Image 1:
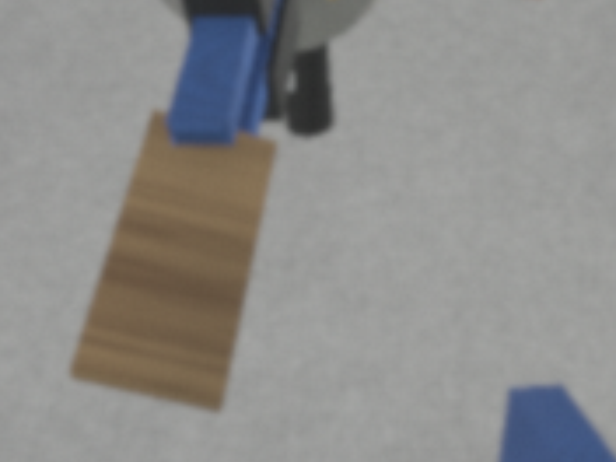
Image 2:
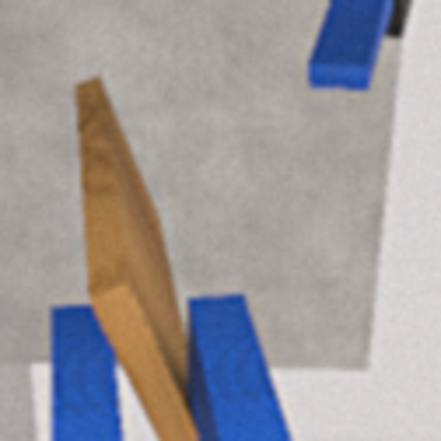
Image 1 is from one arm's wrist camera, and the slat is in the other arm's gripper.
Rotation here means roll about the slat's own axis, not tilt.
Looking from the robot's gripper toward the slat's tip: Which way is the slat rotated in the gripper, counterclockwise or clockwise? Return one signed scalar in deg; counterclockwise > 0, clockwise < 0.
20
